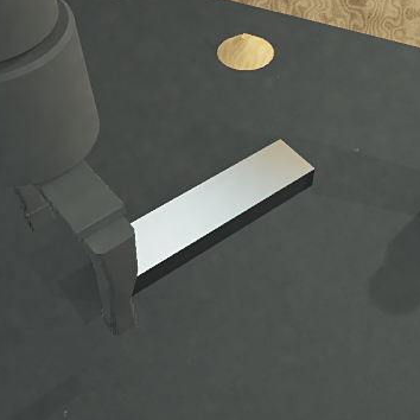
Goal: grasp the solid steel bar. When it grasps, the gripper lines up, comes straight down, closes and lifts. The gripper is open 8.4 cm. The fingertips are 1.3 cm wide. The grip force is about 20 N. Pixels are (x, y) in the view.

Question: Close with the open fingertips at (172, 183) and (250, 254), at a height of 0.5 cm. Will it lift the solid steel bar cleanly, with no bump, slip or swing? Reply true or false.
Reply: true
